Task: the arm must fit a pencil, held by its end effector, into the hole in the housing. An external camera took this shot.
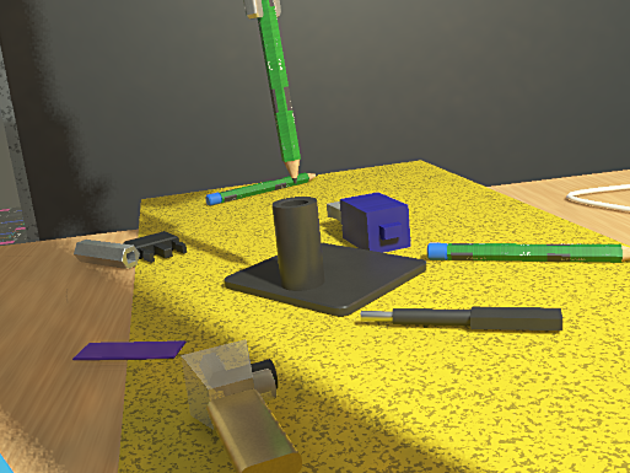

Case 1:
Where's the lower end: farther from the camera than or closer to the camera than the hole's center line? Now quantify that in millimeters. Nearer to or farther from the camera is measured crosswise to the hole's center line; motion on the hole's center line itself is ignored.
Unclear from this view: somewhere between 5.0 mm closer and 7.0 mm farther. A closer look or another angle would help.
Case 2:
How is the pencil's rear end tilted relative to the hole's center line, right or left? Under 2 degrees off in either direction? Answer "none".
Left
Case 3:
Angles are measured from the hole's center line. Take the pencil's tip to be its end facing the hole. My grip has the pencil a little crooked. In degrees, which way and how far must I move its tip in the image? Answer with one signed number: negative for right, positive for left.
3.7°
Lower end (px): [295, 183]
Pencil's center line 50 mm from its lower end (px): [278, 85]
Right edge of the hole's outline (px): [308, 200]
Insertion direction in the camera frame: [0.10, 0.97, 0.24]
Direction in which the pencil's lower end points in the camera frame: [0.16, 0.96, 0.21]
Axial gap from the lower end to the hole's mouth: 8.5 mm
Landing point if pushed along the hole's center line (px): [297, 199]
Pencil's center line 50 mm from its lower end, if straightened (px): [285, 84]
